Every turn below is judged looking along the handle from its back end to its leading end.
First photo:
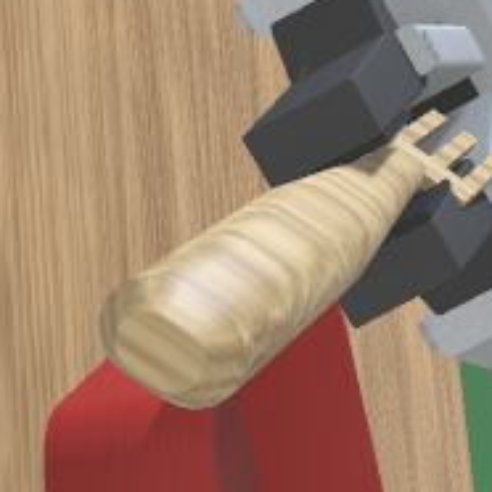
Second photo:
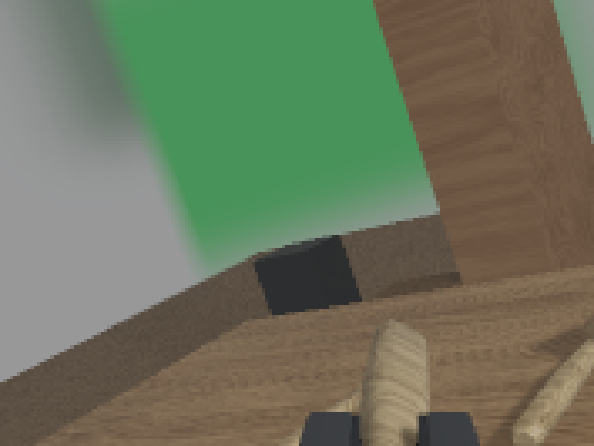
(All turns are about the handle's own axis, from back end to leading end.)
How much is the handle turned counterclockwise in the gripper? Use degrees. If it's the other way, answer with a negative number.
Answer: -28.0
